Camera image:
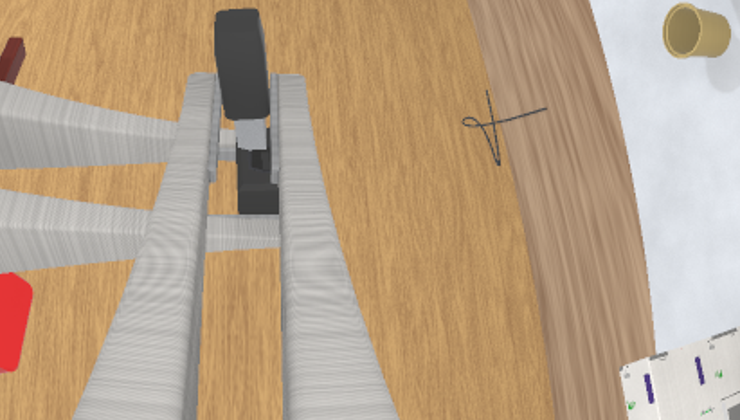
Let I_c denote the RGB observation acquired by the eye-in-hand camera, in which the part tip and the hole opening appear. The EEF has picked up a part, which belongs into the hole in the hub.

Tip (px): (252, 139)
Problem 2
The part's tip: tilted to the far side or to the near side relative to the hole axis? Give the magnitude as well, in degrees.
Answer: Far side, 1°
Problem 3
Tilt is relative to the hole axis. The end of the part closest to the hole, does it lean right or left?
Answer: It leans right.
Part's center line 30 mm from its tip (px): (240, 48)
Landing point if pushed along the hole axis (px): (252, 167)
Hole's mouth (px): (265, 158)
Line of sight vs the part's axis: 44°
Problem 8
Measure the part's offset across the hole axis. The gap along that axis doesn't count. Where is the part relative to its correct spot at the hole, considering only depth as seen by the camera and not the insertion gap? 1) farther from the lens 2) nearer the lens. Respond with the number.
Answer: 2
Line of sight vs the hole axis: 42°
